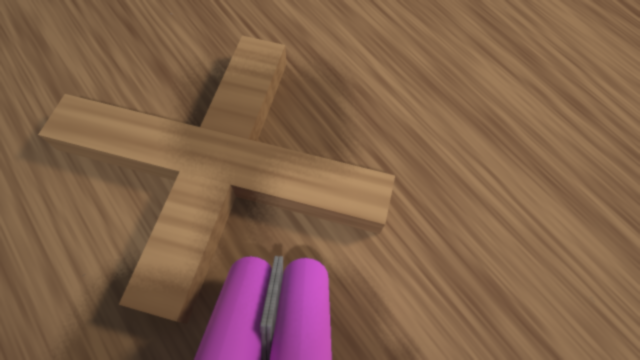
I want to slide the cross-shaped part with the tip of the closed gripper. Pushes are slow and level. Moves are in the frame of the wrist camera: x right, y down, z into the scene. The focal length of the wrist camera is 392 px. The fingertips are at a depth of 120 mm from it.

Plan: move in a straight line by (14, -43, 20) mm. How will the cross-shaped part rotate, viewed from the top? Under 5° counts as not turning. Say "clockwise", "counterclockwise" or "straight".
counterclockwise

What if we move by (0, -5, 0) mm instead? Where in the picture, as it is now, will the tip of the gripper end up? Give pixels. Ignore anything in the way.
(278, 262)

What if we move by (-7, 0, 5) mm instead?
(259, 275)
